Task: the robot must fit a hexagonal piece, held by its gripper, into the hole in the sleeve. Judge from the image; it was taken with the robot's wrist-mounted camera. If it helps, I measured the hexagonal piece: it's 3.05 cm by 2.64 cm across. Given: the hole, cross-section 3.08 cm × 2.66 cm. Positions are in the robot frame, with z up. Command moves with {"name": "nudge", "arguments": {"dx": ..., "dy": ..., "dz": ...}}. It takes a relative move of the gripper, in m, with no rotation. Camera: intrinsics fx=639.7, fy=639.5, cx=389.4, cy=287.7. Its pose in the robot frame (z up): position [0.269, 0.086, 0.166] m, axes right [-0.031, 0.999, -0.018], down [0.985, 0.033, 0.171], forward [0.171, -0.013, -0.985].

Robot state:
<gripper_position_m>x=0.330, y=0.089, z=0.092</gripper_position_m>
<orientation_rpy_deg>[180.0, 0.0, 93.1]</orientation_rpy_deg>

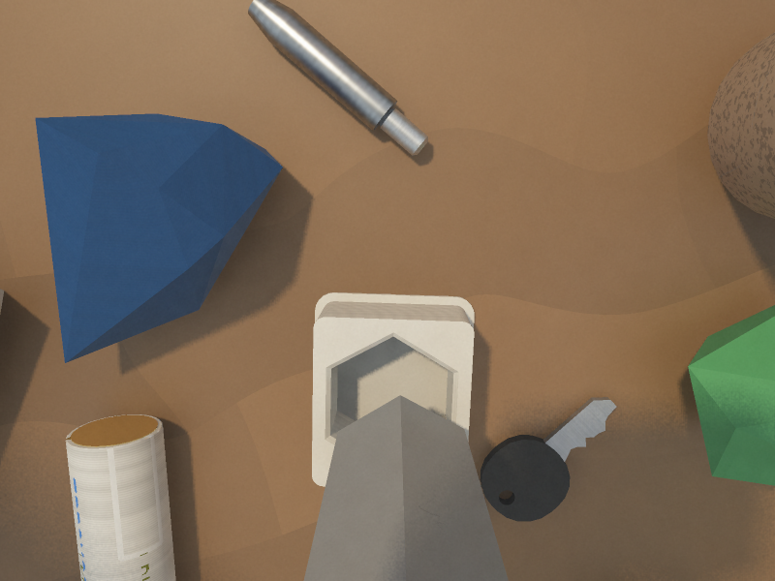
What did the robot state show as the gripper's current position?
x=0.330, y=0.089, z=0.092

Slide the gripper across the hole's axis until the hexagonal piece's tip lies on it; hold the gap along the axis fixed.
{"name": "nudge", "arguments": {"dx": -0.010, "dy": -0.003, "dz": 0.000}}

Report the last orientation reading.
[180.0, 0.0, 93.1]
